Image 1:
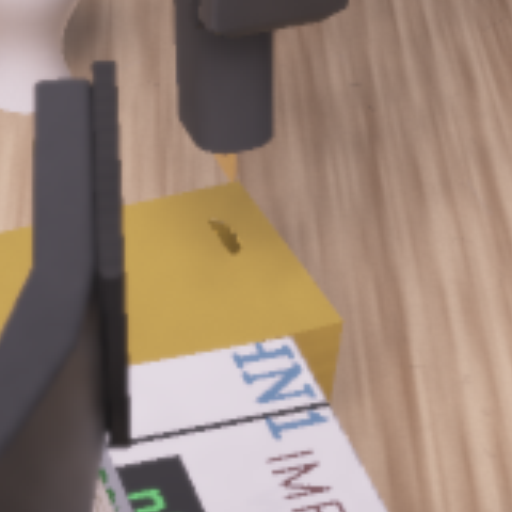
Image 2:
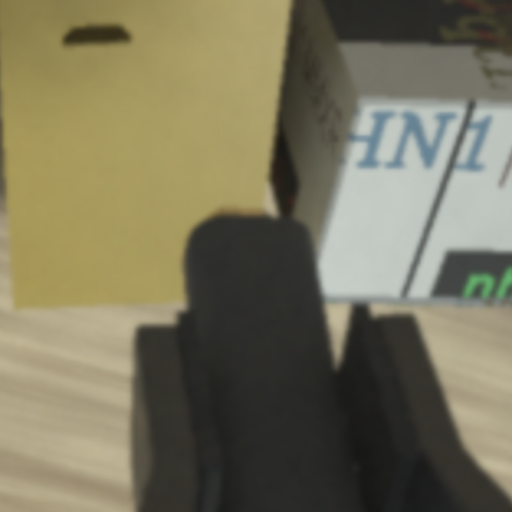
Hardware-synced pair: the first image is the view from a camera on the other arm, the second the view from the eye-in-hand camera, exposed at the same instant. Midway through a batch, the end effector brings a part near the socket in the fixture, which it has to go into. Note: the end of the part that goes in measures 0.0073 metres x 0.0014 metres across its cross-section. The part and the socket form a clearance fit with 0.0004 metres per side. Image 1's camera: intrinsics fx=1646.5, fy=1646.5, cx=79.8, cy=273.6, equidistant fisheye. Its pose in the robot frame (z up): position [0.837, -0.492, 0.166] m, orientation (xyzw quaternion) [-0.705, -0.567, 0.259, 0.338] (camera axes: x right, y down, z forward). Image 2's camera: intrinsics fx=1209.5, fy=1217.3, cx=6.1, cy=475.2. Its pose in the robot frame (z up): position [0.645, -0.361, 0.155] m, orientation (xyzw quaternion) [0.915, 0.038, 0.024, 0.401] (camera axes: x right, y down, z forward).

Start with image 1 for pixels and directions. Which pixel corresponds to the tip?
x=226, y=167
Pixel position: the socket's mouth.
x=227, y=235
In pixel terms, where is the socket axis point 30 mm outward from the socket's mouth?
x=243, y=56
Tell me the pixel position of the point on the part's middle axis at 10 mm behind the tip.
x=225, y=99
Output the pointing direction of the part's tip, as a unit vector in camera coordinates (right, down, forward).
[0.07, 0.78, 0.62]
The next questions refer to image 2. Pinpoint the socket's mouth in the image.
x=96, y=35
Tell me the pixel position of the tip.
x=241, y=212
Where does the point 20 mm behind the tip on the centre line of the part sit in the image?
x=259, y=345
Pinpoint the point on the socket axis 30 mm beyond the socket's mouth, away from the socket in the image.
x=115, y=184
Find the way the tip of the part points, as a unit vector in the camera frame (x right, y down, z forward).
[0.04, -0.78, 0.62]
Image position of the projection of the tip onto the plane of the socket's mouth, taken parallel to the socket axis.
x=213, y=95
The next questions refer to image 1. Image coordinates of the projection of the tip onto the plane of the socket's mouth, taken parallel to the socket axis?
x=213, y=310
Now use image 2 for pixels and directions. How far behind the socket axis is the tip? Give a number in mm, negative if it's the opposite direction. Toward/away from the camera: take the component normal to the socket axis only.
11.3
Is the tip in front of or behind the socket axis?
Behind
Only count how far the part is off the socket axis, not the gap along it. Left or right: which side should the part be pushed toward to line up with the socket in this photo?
left
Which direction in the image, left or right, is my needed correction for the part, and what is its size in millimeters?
Left, 12.1 mm
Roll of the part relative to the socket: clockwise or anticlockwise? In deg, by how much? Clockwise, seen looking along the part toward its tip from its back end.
Clockwise, 5°
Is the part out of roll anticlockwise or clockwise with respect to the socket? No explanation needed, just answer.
Clockwise
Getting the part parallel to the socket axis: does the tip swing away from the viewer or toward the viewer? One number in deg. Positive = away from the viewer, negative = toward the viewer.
3
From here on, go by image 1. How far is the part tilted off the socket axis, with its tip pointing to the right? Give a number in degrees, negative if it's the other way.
5
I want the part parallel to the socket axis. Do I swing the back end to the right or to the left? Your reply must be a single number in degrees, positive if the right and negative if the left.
5
